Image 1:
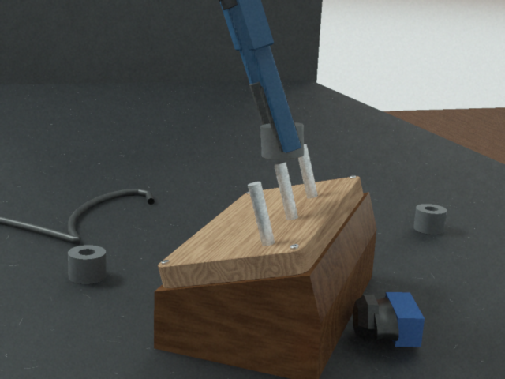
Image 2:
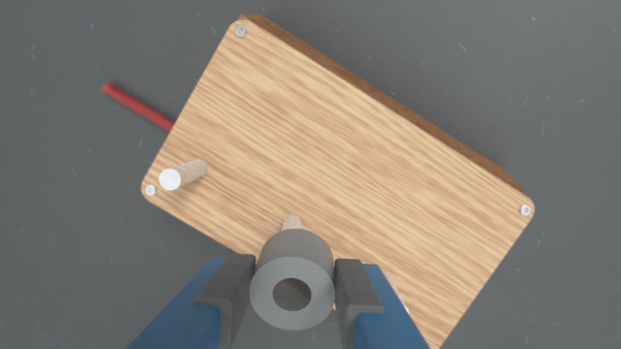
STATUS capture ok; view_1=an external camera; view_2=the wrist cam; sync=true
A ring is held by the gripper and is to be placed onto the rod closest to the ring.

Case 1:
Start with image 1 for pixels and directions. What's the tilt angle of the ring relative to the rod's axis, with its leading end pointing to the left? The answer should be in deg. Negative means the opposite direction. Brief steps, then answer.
Leading end at [283, 155]
10 mm back along its center line: [282, 140]
If it were straight, that would be at [279, 140]
The difference has a component of 2.9 px to the right
At about 1.59 px/mm, that's 2.9 / 1.59 = 1.8 mm
Its tail end leans asin(1.8 / 10) = 10° that way, so its leading end points to the left
Final answer: 10
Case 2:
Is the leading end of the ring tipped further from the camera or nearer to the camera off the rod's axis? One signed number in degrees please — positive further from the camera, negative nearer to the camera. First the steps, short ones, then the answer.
If it were straight, the ring would be seen about 80° from end-on
It's seen about 80° from end-on
Its tail end leans 80 - 80 = 0°
Final answer: 0
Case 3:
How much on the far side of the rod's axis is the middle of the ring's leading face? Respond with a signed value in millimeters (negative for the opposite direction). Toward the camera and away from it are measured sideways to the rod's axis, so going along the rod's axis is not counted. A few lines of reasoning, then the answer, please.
Image 1: leading end at [283, 155], rod at [279, 163]
Image 2: leading end at [296, 261], rod at [287, 248]
Let g be the gap along the axis, d the offset away from image 1's camera, and s the offset to the right in image 1
s ≈ 3.0 mm
In image 1 it looks 4.0 mm out along the axis: 0.98 g + 0.18 d = 4.0
In image 2 it looks 4.2 mm across the axis (right is positive): 1.0 d - 0.02 s = 4.2
Solving: g = 3.3 mm, d = 4.3 mm
Final answer: 4.3
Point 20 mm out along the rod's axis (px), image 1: [272, 132]
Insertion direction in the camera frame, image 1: [0.23, 0.95, 0.20]
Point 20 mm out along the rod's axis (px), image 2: [283, 269]
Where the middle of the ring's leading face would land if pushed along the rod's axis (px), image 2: [296, 258]
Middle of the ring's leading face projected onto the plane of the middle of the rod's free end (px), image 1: [284, 160]
